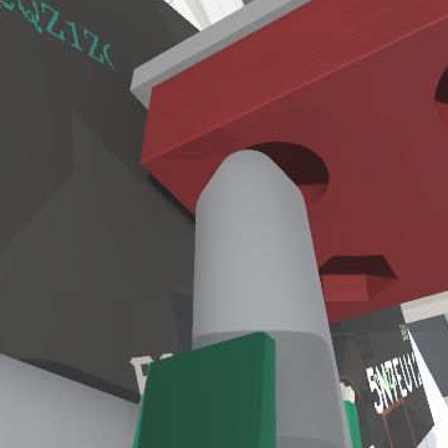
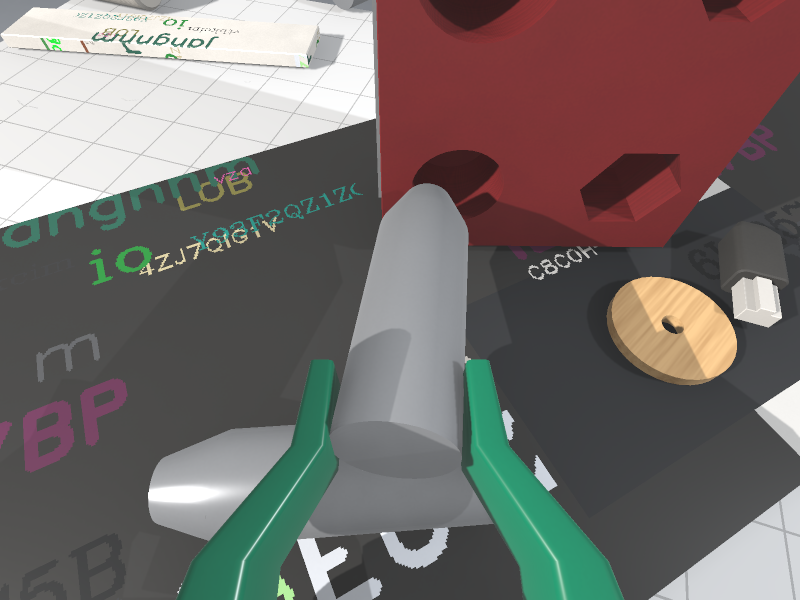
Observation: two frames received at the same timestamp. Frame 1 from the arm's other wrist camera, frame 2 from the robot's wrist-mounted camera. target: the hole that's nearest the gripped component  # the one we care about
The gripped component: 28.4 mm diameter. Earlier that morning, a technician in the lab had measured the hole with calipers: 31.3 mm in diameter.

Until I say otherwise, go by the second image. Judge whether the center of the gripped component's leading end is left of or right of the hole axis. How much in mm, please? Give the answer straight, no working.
Left, 10 mm

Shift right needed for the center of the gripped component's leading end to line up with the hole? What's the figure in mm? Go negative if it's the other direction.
10

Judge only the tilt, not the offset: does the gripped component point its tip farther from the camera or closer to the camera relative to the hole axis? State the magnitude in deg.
Farther, 9 deg

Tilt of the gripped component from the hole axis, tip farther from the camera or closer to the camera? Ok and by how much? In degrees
Farther, 9 deg

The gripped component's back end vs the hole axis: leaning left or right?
Left

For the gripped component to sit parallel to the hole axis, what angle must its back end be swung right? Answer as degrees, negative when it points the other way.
6

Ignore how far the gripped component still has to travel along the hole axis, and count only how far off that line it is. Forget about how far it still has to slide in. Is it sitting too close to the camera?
No

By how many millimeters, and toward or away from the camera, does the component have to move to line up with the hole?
2 mm toward the camera.
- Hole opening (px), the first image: (275, 182)
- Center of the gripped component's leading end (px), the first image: (247, 175)
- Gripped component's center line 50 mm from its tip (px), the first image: (258, 309)
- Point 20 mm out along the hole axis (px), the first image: (277, 235)
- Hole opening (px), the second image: (457, 188)
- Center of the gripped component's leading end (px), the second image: (427, 204)
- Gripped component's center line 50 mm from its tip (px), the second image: (412, 316)
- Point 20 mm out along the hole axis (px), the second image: (461, 232)
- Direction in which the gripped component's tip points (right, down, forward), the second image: [0.12, -0.74, 0.66]
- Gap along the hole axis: 4 mm
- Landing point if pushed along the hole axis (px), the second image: (427, 196)
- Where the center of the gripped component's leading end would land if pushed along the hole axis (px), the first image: (247, 165)
